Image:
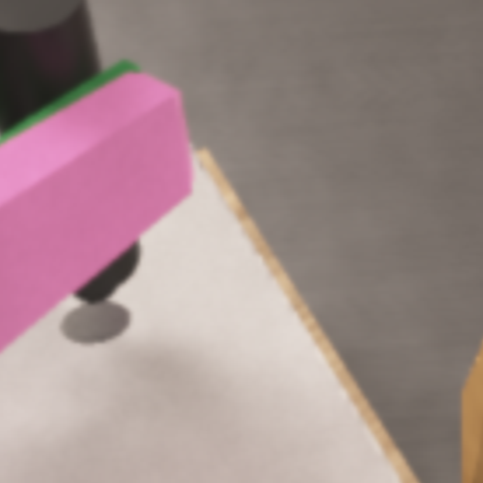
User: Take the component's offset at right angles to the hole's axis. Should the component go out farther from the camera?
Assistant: Yes

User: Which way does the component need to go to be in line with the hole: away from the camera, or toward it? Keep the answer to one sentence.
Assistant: It needs to go away from the camera.

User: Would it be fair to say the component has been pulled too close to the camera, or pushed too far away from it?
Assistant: pulled

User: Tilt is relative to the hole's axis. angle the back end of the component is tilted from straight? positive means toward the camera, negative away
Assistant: +5°

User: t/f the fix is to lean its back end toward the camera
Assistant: false

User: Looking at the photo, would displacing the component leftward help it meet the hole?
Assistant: Yes
